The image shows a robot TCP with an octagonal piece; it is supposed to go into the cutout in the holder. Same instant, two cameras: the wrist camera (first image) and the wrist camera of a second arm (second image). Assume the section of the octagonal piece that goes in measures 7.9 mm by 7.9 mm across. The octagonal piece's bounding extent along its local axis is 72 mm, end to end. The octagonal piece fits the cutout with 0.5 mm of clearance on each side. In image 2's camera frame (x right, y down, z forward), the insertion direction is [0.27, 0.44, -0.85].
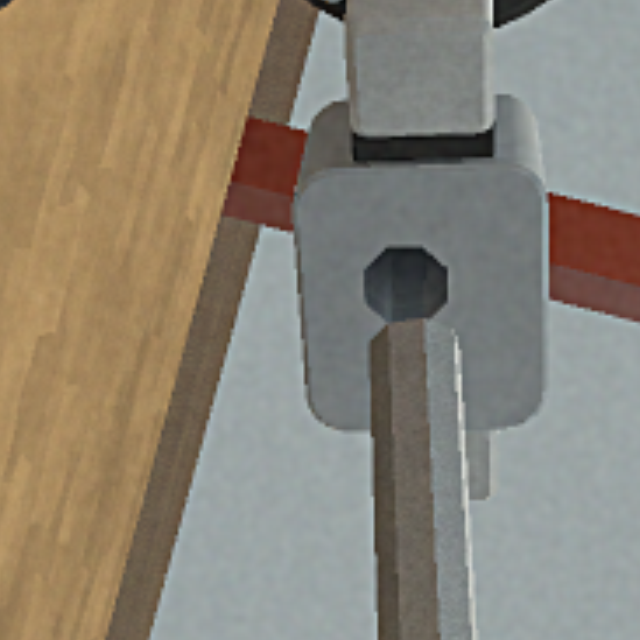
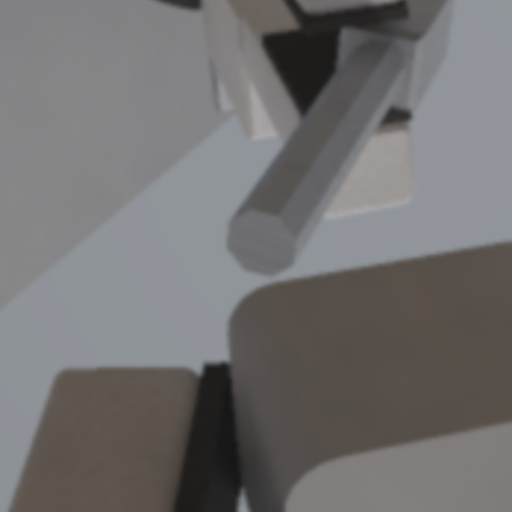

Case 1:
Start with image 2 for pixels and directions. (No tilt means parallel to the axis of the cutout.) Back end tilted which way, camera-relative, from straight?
Away from the camera.

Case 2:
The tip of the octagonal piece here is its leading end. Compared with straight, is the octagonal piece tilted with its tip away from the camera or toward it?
It's tilted with its tip toward the camera.

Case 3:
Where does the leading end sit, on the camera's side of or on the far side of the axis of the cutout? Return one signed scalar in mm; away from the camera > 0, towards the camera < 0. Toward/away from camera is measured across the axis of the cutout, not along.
0.1

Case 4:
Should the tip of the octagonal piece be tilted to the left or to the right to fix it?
The tip should be tilted to the right.

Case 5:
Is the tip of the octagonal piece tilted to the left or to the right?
The tip is tilted to the left.
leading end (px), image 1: (414, 345)
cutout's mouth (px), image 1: (405, 286)
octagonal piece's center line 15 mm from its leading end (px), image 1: (420, 484)
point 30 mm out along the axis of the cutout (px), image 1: (399, 410)
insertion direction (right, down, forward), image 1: [0.04, -0.50, 0.87]
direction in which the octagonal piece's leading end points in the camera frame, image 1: [-0.02, -0.87, 0.50]
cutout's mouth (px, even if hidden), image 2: (369, 367)
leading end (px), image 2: (261, 243)
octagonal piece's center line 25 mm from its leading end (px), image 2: (326, 144)
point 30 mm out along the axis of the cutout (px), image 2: (300, 211)
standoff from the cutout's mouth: 27.0 mm
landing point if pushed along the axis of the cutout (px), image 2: (316, 390)
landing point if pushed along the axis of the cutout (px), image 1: (418, 240)
